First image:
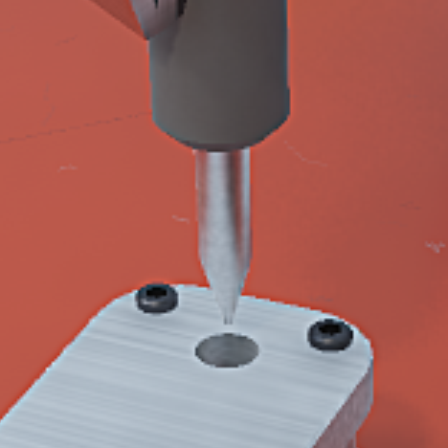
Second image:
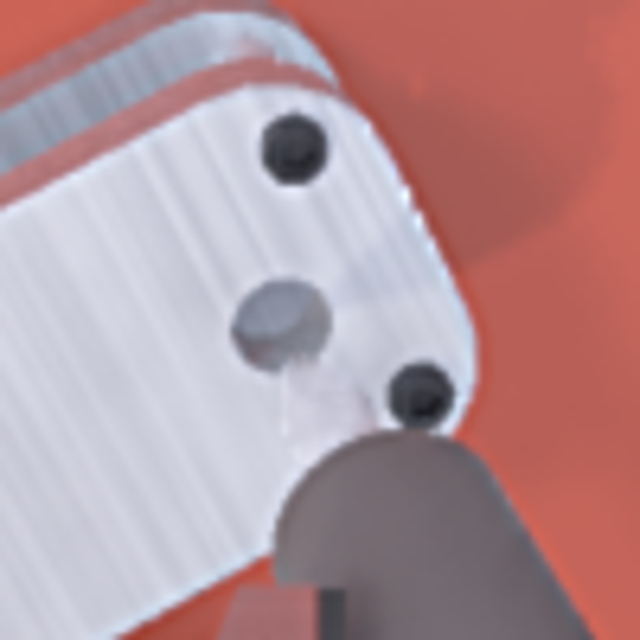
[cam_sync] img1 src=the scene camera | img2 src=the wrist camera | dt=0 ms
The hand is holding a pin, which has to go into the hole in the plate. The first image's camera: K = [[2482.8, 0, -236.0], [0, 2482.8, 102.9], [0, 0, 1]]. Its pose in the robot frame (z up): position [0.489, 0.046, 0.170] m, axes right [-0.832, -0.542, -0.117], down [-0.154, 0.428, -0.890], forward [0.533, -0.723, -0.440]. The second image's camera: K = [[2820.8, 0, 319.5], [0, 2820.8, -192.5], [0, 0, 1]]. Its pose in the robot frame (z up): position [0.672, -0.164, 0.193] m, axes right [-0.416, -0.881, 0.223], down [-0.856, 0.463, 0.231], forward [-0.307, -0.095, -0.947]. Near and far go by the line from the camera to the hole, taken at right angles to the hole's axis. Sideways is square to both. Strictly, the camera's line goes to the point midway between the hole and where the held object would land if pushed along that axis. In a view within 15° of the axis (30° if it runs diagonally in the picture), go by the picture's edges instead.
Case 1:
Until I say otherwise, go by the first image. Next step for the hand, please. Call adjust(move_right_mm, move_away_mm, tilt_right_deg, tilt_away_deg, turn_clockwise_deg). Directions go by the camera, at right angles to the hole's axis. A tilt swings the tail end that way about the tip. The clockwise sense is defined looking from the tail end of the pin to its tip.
adjust(-0.2, 0.3, 0, 0, 0)
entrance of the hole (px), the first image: (227, 350)
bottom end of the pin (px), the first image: (228, 323)
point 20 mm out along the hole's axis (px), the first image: (220, 188)
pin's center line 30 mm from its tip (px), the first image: (218, 72)
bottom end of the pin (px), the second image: (294, 354)
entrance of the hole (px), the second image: (282, 326)
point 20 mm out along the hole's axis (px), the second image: (352, 461)
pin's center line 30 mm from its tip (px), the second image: (411, 580)
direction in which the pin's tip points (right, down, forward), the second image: [-0.22, -0.23, 0.95]
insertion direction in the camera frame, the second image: [-0.22, -0.23, 0.95]
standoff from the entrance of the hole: 4 mm
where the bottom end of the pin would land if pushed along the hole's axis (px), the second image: (282, 331)
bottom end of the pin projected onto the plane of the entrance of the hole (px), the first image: (229, 352)
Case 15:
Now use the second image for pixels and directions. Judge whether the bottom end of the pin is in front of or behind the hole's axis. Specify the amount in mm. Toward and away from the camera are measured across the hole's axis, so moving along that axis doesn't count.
0 mm
